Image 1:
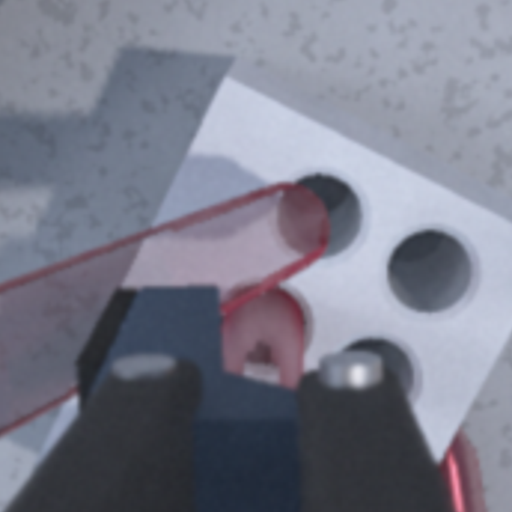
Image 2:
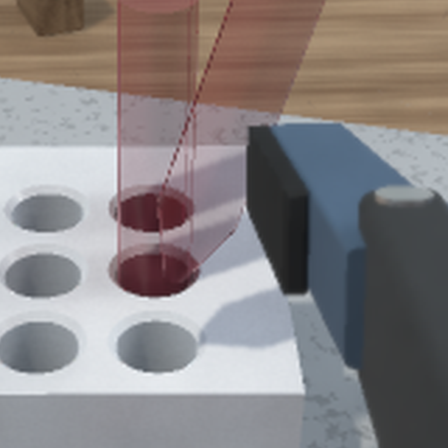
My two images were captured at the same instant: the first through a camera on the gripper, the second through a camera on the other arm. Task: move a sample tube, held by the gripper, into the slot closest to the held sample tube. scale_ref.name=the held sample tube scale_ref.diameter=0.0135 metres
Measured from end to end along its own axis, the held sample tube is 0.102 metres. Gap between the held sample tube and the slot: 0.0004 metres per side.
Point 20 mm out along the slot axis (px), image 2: (158,246)
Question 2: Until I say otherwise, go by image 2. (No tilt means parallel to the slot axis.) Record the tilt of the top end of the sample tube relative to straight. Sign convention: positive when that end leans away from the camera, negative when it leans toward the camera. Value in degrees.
10°
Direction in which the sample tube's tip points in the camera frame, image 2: [-0.30, 0.88, 0.38]
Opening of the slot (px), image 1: (319,217)
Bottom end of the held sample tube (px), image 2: (173,277)
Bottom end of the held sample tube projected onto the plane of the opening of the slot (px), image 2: (171,348)
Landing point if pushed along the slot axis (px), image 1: (312,199)
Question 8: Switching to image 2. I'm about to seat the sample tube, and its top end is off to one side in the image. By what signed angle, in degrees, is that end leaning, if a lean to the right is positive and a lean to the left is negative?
17°
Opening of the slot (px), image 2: (157,340)
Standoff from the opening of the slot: 15.2 mm
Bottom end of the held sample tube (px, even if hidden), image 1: (313,215)
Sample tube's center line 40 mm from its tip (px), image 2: (255,59)
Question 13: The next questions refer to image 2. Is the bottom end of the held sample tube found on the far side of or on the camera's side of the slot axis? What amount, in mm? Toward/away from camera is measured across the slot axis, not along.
Camera's side, 2.0 mm
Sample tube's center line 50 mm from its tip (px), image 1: (180,275)
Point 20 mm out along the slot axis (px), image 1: (321,239)
